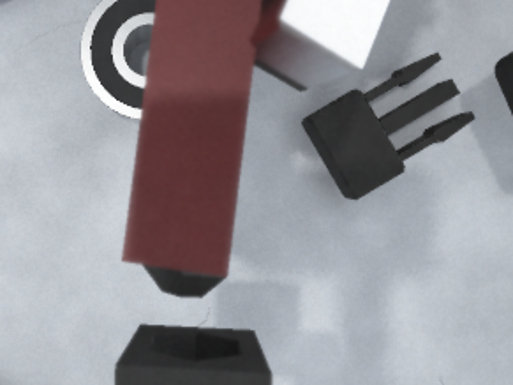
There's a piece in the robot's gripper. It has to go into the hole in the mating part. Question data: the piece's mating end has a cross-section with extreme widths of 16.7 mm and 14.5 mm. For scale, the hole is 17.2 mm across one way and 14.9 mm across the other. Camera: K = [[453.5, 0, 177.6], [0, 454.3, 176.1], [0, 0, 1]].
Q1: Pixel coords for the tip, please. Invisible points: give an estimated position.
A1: (182, 292)
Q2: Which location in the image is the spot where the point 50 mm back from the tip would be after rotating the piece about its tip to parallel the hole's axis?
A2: (192, 19)
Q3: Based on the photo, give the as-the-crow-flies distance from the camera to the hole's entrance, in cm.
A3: 8.0 cm
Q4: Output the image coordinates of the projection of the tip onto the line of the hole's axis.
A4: (196, 298)
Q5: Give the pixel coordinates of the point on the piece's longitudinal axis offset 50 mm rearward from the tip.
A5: (217, 17)
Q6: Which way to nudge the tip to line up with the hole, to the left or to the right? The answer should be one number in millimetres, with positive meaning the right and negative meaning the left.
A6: 2
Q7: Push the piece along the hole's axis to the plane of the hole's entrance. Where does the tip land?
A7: (181, 336)
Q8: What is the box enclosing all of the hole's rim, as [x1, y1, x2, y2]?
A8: [147, 332, 241, 360]
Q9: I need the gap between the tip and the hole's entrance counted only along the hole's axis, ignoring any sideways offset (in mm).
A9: 7 mm
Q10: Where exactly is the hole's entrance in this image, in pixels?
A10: (195, 344)
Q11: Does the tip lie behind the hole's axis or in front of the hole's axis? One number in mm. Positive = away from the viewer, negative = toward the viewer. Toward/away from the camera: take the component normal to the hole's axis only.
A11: 5
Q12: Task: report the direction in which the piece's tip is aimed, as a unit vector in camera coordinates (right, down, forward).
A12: [-0.13, 0.99, -0.05]
